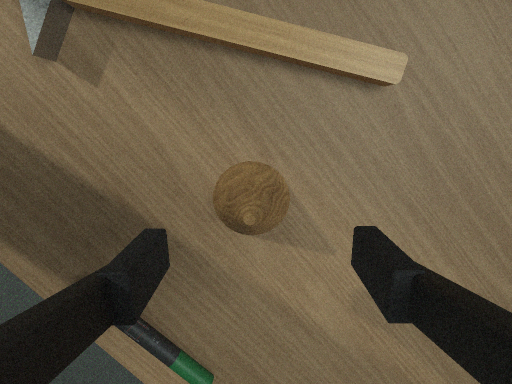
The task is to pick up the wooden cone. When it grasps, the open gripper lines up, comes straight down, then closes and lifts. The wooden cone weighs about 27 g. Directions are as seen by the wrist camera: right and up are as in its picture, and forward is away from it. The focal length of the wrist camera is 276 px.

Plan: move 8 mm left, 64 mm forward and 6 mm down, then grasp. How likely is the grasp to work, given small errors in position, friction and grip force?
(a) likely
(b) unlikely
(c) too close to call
b

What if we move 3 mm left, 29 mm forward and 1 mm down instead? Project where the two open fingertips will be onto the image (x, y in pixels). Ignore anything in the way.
(178, 240) and (327, 238)

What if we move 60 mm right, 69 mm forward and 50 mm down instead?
(284, 298) and (403, 297)
